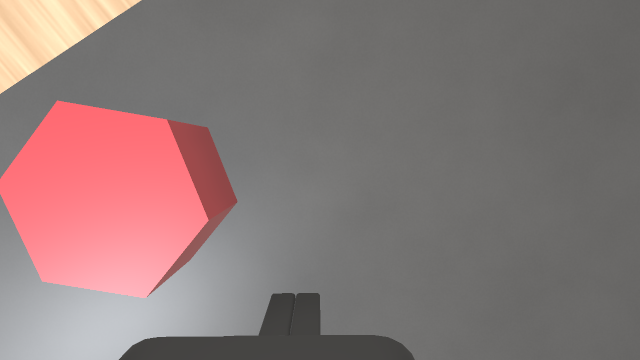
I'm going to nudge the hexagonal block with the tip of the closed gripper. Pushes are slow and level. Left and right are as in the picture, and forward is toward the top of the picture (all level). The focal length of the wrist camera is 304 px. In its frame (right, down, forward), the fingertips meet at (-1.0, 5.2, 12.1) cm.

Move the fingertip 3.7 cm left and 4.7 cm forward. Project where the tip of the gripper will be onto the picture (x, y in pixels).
(198, 193)

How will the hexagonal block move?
It slides, and turns counterclockwise by about 20° (seen from above).
